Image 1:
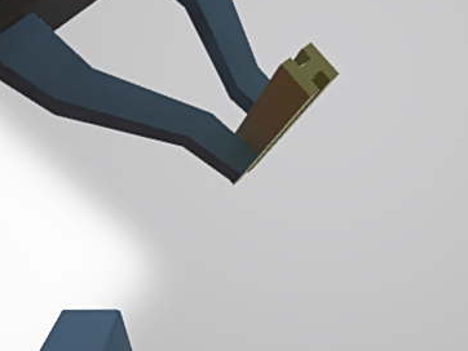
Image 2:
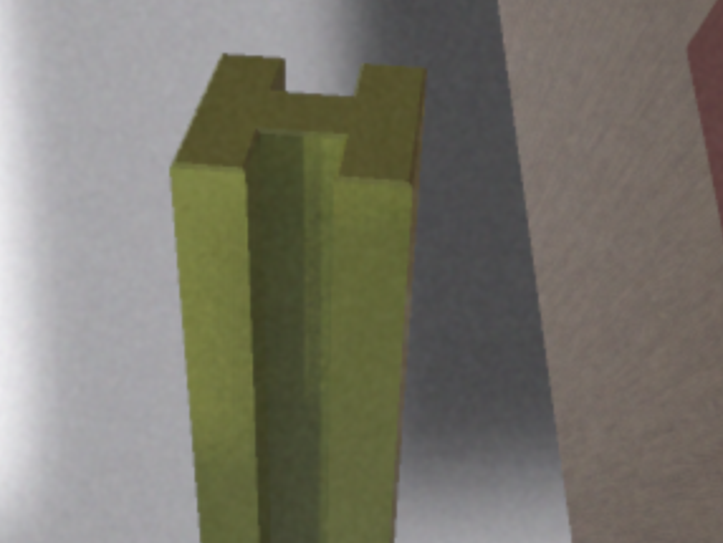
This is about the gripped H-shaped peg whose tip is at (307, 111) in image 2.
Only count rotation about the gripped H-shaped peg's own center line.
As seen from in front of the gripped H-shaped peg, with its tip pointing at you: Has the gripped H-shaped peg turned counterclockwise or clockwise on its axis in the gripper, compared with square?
Clockwise
